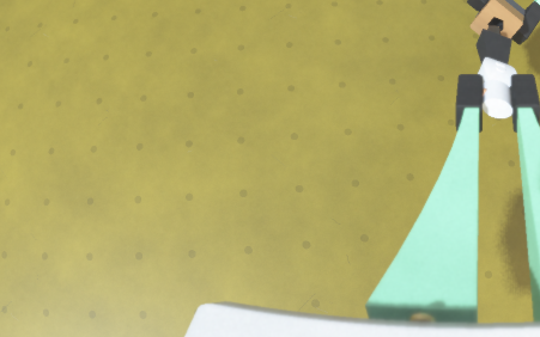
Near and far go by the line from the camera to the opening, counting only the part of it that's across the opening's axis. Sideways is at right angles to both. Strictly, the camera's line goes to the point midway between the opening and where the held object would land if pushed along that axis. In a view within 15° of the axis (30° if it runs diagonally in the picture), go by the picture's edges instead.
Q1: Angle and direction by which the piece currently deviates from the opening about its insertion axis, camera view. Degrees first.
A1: 16° counterclockwise

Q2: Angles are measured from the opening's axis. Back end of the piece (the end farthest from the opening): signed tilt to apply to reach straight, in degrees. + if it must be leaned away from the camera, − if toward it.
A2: -3°

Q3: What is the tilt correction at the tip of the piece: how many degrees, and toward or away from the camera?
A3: 3° away from the camera

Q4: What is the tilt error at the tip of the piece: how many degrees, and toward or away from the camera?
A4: 3° toward the camera

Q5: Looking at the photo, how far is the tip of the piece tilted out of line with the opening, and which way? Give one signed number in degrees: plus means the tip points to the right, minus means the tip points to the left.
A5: -9°
